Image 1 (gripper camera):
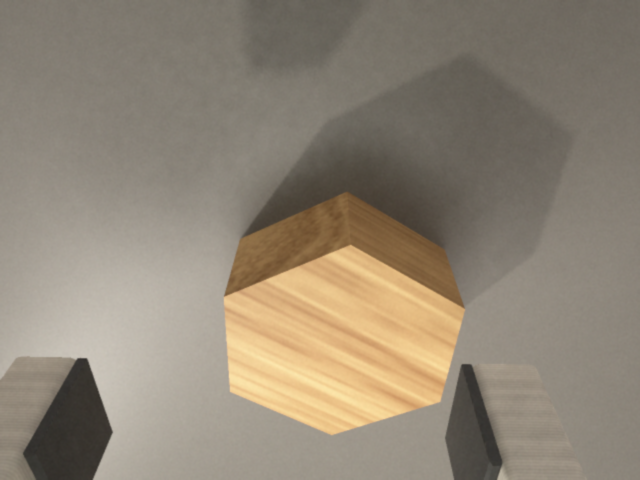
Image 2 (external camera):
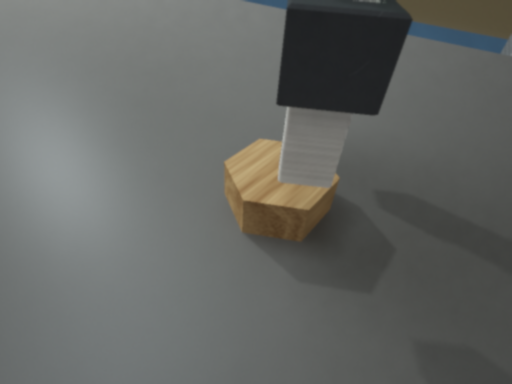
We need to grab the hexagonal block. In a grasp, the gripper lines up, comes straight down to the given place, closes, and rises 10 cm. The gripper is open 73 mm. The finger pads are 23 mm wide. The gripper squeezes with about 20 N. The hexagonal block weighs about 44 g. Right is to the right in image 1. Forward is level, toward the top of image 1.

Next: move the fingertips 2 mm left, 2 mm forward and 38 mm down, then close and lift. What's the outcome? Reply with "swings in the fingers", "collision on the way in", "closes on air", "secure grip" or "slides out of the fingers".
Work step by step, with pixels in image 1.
Open fingertips: (146, 278) and (416, 282)
Their height above the table: 10 mm
Way in: a finger hits the hexagonal block at (421, 353).
Answer: collision on the way in

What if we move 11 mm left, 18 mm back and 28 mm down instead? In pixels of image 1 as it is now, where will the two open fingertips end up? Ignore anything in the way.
(117, 356) and (382, 360)

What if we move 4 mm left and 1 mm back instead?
(82, 398) and (431, 404)
